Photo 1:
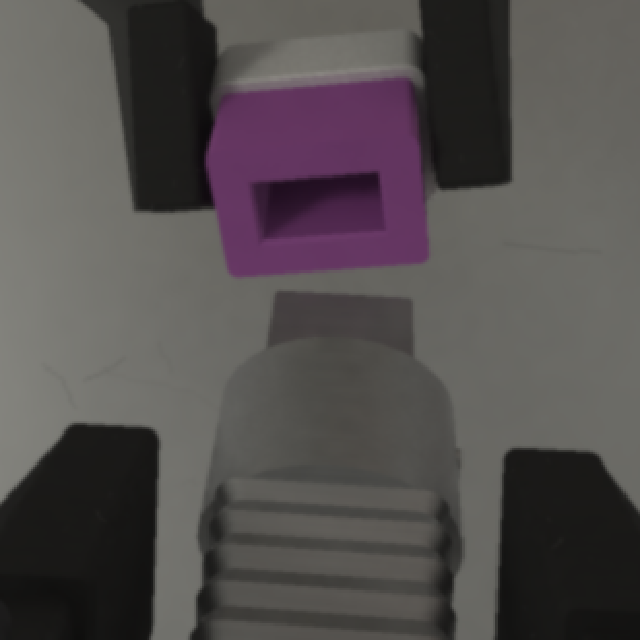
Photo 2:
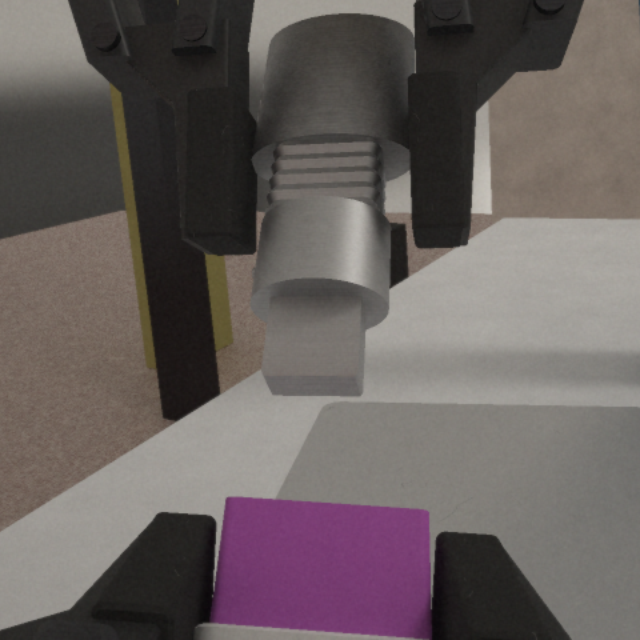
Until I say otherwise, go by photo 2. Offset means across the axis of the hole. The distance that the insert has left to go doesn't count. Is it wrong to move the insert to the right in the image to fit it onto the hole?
No

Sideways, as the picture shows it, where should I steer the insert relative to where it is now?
Further right

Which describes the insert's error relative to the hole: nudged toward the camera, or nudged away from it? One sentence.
It's nudged away from the camera.

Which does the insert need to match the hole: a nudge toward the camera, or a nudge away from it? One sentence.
It needs a nudge toward the camera.

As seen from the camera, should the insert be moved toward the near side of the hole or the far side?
near
